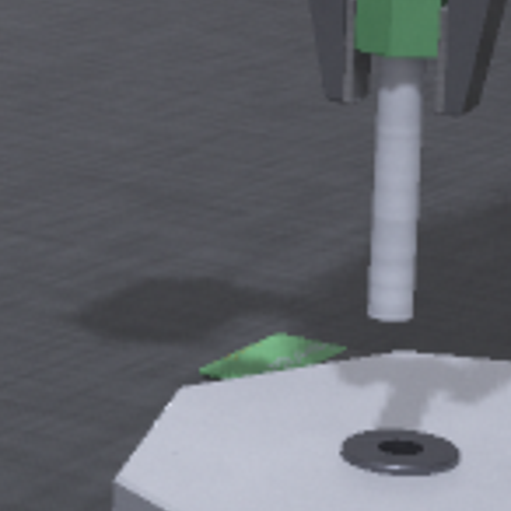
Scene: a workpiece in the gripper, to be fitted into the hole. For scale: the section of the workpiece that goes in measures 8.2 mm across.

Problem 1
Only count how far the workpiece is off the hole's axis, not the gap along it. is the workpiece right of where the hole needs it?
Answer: no

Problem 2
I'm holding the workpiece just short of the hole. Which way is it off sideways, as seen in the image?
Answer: Left.

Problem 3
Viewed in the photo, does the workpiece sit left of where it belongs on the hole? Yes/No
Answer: Yes
